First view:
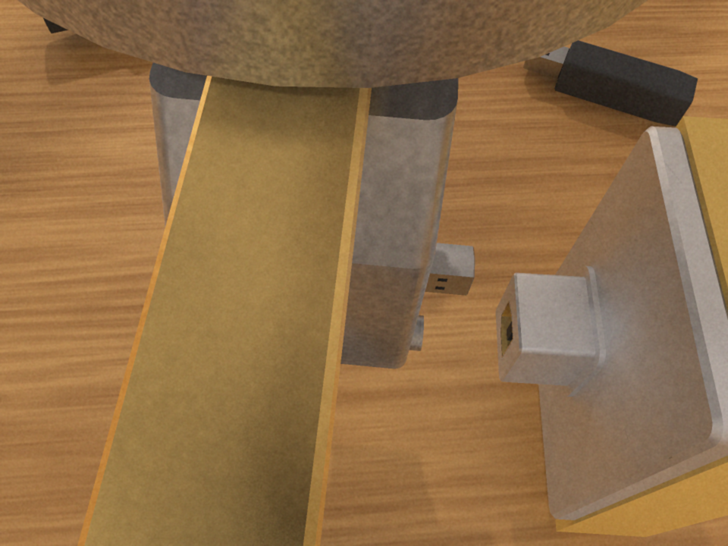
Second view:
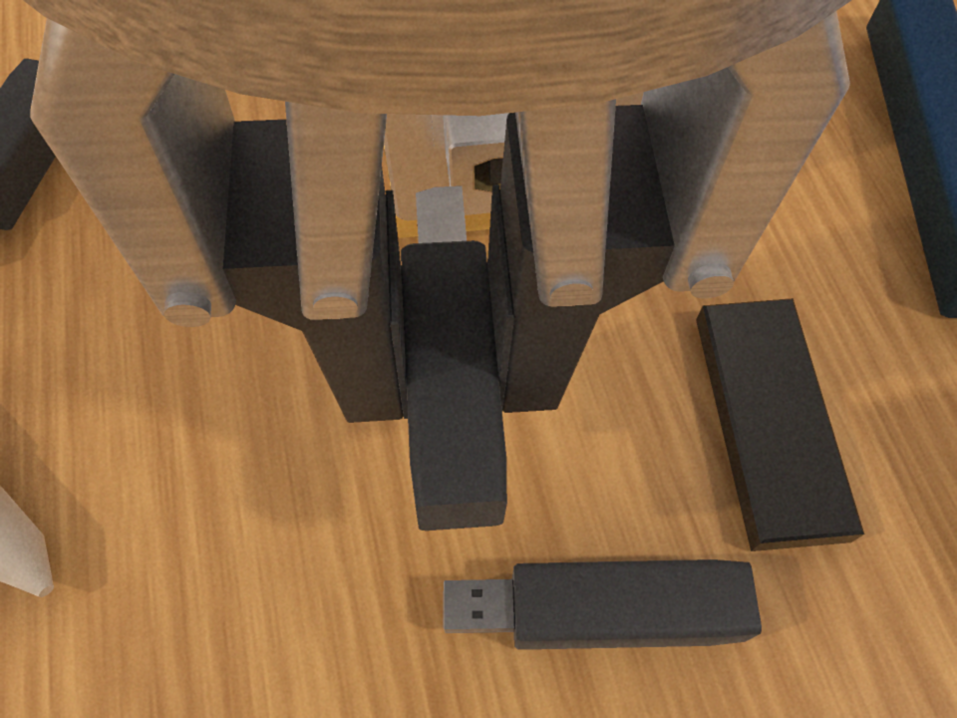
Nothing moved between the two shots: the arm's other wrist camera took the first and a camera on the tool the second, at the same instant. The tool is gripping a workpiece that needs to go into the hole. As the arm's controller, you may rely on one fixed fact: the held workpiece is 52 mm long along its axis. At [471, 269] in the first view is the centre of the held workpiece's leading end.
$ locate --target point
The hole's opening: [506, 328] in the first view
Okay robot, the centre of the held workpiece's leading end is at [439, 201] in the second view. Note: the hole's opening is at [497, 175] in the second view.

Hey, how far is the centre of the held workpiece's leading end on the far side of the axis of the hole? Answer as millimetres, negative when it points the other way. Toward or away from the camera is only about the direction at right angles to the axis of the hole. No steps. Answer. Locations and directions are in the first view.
+2
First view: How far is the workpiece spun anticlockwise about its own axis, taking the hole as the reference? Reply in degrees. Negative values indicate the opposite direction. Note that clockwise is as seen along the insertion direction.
-2
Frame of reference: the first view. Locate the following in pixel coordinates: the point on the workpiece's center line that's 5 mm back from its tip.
[445, 267]
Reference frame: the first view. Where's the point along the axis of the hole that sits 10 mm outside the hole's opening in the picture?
[453, 325]
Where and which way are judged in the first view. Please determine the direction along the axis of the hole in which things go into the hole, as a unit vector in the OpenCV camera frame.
[1.00, 0.06, 0.00]
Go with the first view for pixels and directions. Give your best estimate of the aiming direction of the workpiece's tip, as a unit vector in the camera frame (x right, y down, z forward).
[1.00, 0.09, -0.02]
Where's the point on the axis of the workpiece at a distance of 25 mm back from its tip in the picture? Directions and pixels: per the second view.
[448, 338]
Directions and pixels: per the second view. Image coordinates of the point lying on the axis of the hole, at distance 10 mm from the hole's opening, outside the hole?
[505, 223]
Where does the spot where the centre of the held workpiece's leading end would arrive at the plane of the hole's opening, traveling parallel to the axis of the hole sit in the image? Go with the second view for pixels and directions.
[435, 168]
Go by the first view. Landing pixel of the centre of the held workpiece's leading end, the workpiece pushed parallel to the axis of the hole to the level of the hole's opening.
[507, 272]
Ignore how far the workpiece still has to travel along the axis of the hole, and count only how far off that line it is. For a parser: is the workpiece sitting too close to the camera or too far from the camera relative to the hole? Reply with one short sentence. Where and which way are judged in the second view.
It is too close to the camera.
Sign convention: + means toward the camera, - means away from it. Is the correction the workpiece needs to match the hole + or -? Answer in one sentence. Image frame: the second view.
The correction is -.
